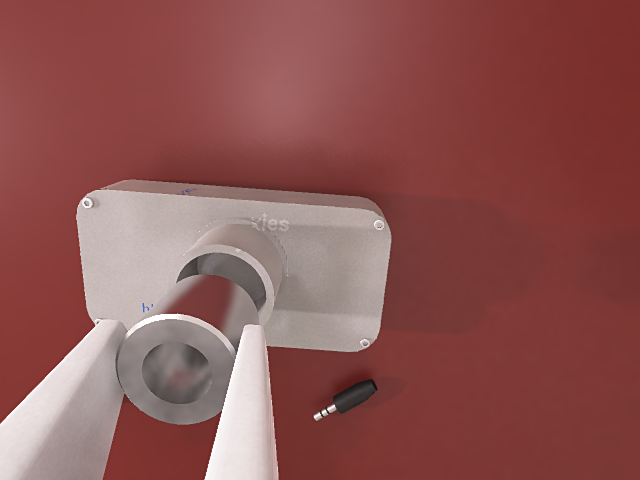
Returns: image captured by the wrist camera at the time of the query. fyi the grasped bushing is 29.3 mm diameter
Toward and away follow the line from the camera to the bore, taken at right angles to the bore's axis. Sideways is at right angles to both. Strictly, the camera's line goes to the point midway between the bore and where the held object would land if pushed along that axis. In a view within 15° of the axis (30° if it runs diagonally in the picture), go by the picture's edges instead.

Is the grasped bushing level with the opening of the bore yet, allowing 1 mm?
No
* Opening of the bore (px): [220, 295]
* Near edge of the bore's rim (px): [241, 258]
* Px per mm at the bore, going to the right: 3.0
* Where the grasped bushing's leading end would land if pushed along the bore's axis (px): [223, 295]
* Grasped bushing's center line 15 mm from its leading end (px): [193, 347]

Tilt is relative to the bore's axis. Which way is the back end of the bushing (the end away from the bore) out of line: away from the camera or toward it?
Toward it

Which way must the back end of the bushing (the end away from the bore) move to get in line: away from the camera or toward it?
Away from the camera
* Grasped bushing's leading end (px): [209, 321]
